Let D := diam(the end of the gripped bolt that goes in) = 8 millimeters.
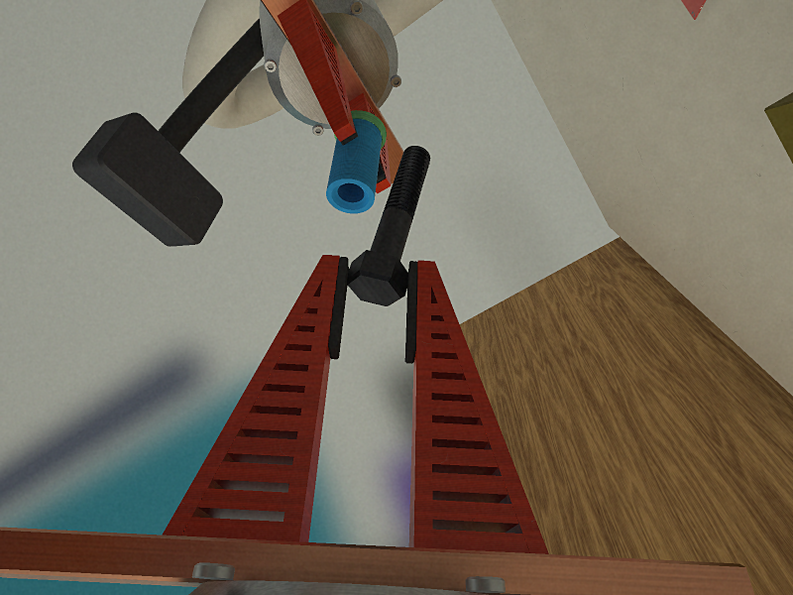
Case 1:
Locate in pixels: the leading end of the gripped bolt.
x=417, y=156

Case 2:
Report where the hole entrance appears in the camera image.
x=350, y=196

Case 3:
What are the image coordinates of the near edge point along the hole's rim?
x=350, y=187

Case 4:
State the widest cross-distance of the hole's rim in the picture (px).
27 px

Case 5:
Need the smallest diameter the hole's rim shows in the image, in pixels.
19 px

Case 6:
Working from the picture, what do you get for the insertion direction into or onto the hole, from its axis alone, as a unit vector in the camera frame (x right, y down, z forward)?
[0.06, -0.84, 0.54]

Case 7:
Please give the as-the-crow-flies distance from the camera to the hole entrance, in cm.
16.0 cm

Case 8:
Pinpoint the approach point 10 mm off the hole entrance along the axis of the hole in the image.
x=346, y=220

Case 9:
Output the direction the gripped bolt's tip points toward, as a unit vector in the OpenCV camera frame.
[0.24, -0.82, 0.52]

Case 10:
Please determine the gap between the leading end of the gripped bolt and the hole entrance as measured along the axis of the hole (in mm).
3.5 mm

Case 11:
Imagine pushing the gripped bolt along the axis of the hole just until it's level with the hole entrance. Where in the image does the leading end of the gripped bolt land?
x=417, y=147

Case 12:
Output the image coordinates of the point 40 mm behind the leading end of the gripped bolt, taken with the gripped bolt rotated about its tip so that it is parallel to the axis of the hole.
x=410, y=272

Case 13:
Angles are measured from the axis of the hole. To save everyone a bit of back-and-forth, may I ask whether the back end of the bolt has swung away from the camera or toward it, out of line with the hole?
Away

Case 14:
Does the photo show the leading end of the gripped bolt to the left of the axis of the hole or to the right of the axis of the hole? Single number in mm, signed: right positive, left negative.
18.3

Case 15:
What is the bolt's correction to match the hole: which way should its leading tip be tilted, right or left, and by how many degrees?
Left, 10 degrees

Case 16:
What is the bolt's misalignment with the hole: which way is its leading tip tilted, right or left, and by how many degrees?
Right, 10 degrees

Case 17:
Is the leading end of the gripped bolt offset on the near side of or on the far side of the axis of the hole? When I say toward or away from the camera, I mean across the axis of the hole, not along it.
Near side

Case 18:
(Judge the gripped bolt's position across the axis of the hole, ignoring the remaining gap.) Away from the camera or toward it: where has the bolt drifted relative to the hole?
Toward it
